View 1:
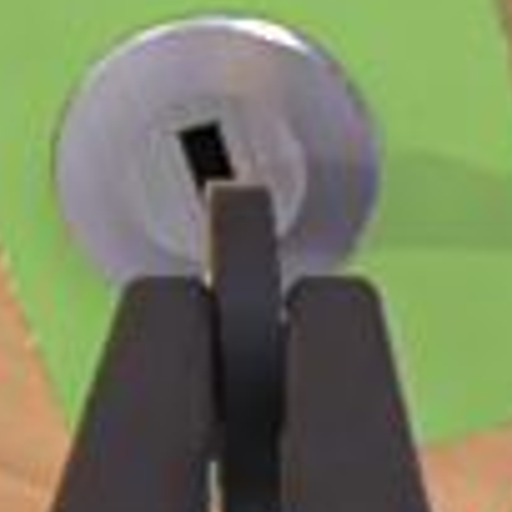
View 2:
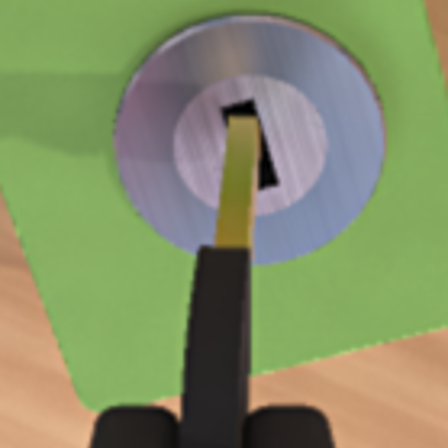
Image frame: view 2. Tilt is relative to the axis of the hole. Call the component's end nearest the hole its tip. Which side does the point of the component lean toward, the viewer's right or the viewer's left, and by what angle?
The viewer's right, 5°
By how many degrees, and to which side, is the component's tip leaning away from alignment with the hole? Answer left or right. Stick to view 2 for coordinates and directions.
5 degrees, right
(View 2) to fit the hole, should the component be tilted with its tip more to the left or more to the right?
left
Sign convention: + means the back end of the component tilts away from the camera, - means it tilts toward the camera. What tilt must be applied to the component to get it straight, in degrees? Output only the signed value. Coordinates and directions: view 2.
-8
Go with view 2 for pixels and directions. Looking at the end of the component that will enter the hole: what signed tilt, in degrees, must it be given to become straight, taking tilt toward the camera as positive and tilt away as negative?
-8°
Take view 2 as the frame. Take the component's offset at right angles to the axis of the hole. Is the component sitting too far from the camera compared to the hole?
No
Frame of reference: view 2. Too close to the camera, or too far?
Too close.
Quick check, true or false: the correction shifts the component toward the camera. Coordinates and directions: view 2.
False
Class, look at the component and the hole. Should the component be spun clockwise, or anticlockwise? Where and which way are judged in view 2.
anticlockwise
